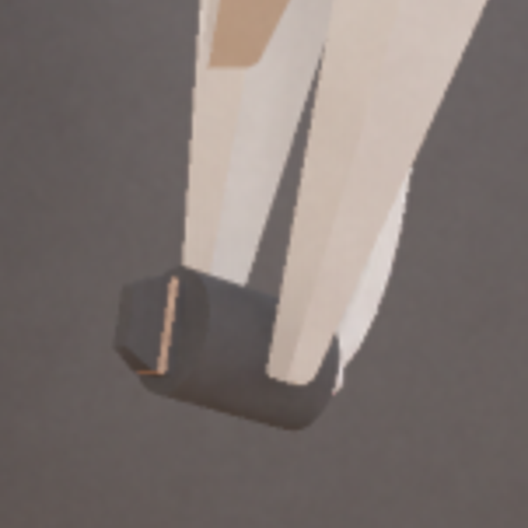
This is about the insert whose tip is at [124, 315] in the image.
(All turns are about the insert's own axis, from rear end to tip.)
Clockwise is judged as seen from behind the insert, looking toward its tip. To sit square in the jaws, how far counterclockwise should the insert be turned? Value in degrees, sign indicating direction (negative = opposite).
10
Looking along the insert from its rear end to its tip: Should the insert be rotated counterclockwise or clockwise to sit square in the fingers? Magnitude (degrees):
Counterclockwise, 10 deg
